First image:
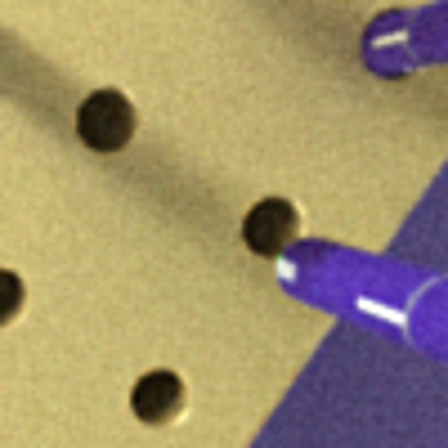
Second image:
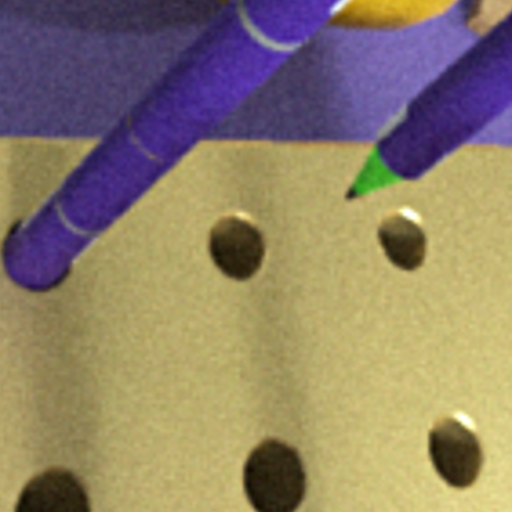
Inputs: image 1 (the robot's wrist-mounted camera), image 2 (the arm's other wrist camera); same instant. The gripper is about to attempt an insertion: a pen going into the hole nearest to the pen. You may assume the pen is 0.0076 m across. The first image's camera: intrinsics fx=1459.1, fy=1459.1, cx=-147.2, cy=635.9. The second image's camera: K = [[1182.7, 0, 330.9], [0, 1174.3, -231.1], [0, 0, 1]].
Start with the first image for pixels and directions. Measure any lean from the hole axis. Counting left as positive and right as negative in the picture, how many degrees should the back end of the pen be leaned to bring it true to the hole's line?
2°
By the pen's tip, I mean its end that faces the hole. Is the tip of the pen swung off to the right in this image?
No.
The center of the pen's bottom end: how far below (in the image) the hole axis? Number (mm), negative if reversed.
3
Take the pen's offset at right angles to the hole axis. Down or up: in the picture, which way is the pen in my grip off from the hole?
down
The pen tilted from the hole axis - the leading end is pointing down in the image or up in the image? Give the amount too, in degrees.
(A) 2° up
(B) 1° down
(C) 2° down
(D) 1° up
A
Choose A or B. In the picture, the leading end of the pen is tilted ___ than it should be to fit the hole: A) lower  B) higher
B
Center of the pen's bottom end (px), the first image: (279, 258)
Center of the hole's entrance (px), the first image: (272, 227)
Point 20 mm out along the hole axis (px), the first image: (310, 234)
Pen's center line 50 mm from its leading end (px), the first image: (422, 309)
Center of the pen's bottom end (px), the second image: (347, 197)
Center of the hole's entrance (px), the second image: (237, 245)
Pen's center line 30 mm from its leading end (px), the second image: (486, 79)
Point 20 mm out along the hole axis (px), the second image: (311, 187)
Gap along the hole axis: 21 mm
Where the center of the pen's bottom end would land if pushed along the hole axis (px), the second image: (268, 257)
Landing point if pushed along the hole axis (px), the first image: (244, 249)
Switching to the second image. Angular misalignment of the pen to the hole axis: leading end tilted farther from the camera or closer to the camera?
Closer
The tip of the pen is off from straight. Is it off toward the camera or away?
toward
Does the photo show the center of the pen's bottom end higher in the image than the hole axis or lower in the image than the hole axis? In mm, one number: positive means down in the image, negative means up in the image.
4
